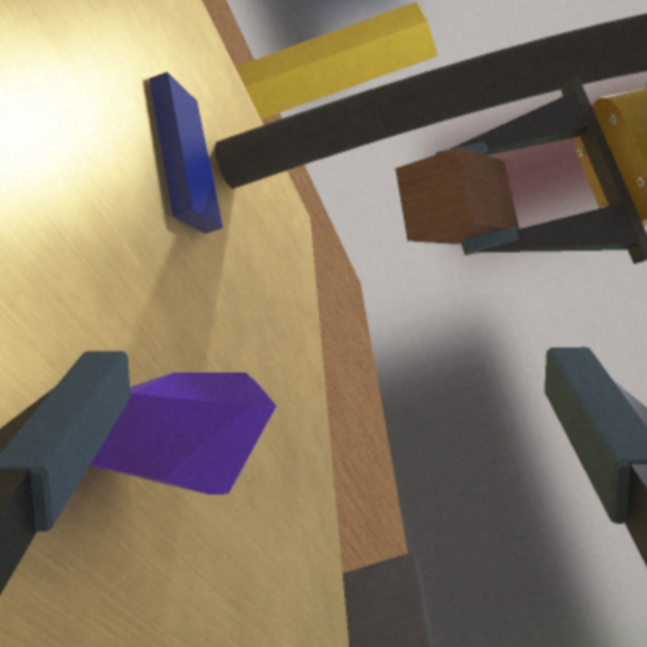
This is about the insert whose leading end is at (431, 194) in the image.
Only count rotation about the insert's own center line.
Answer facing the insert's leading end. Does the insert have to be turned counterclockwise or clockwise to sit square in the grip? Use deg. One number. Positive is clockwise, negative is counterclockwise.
-7.5

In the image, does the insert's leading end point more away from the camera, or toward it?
Toward

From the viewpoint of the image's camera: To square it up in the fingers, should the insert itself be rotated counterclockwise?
Yes
